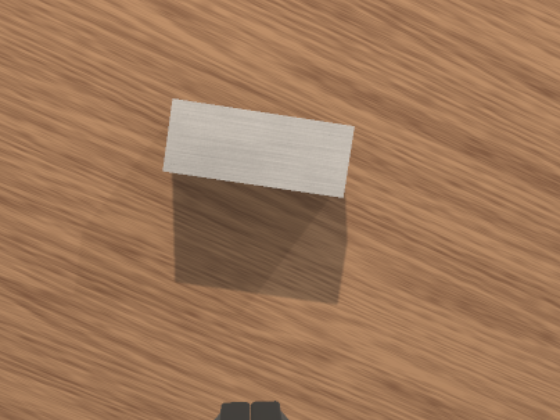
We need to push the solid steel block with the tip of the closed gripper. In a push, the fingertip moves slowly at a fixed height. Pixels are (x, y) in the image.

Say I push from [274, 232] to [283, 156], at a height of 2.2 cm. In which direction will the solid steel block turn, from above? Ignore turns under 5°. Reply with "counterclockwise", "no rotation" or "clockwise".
counterclockwise
